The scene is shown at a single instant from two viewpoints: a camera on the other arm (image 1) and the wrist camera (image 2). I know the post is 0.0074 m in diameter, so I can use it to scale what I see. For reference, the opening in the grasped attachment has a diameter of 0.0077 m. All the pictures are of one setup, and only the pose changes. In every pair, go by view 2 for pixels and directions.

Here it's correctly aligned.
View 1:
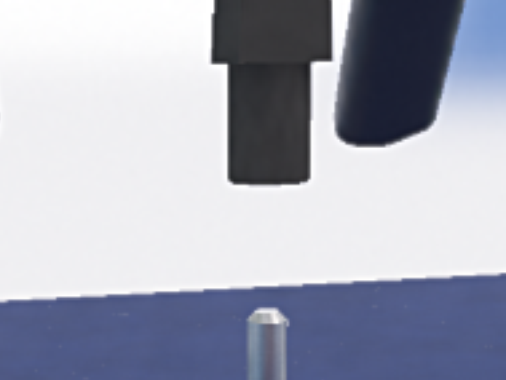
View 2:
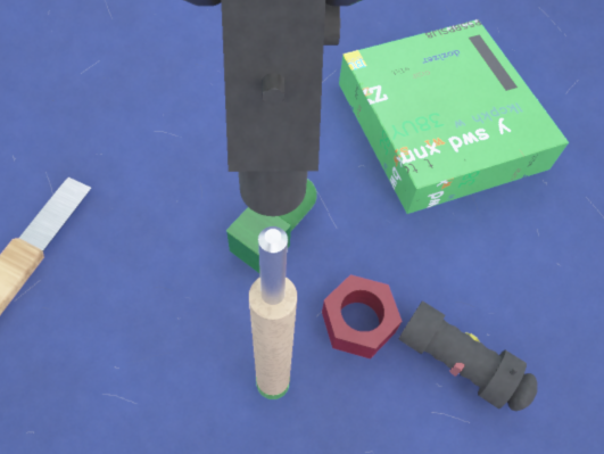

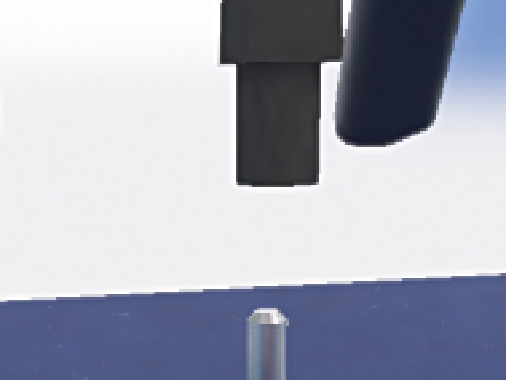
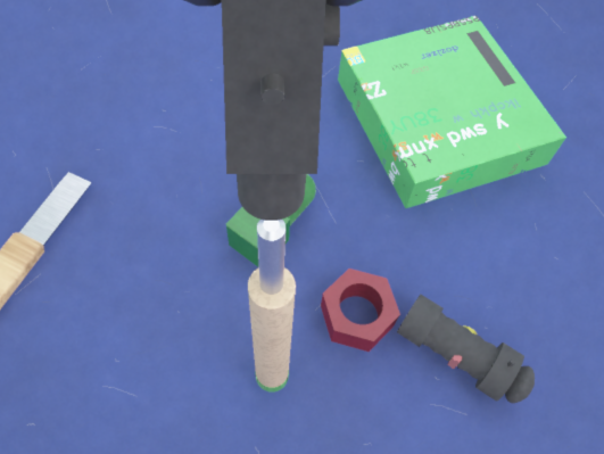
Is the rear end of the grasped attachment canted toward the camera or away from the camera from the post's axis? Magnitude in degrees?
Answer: 1° away
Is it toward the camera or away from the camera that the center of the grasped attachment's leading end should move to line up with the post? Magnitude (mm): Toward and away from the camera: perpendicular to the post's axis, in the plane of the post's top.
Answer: 4.5 mm away
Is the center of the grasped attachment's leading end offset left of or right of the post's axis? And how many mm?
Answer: 0.0 mm
